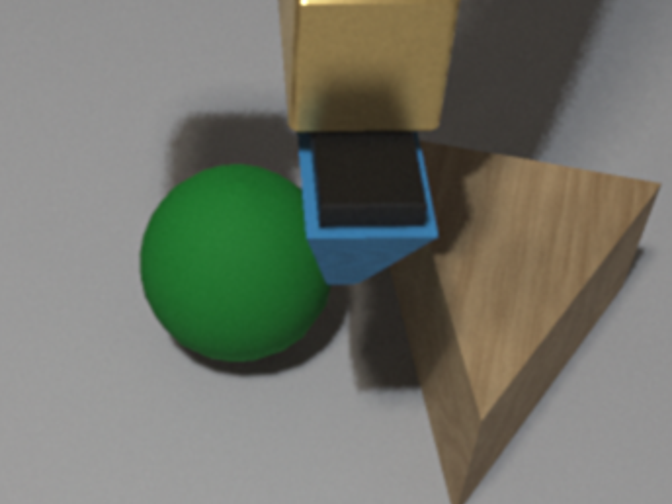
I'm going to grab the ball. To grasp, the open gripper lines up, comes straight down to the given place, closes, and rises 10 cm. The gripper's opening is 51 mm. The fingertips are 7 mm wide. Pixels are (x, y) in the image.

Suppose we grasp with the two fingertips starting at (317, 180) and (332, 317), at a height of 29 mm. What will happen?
It slips out as the fingers close.
